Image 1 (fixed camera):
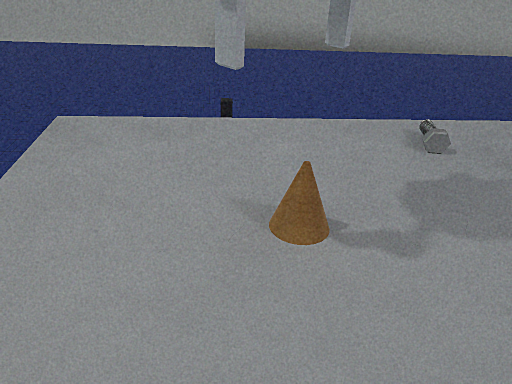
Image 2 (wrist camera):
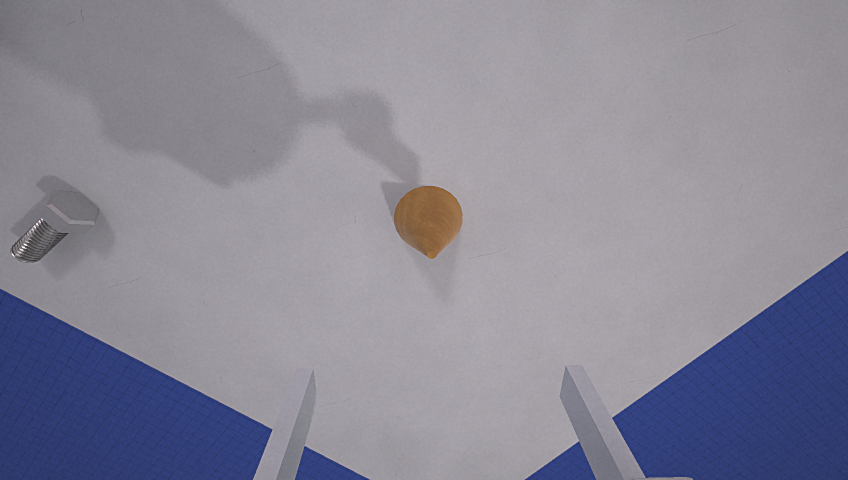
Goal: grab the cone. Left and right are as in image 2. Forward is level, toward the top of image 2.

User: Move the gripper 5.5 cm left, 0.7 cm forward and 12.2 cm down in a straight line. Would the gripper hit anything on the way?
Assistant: Yes
